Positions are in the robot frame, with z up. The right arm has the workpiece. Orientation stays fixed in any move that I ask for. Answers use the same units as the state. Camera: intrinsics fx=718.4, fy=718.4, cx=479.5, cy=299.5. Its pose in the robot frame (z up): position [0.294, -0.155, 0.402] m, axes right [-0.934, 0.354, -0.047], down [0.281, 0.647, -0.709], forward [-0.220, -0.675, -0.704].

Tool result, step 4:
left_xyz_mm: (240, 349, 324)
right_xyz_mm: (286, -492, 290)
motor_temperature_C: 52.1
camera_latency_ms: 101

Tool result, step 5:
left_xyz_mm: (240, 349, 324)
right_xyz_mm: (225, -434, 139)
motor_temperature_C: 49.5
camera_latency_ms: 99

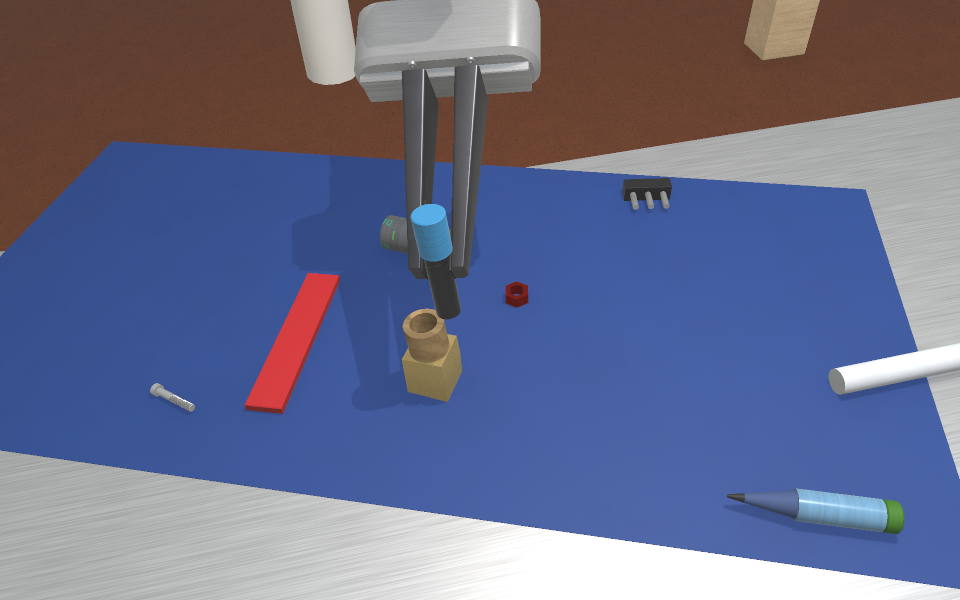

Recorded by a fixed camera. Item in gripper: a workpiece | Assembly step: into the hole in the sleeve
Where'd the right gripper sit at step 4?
(286, -492, 290)
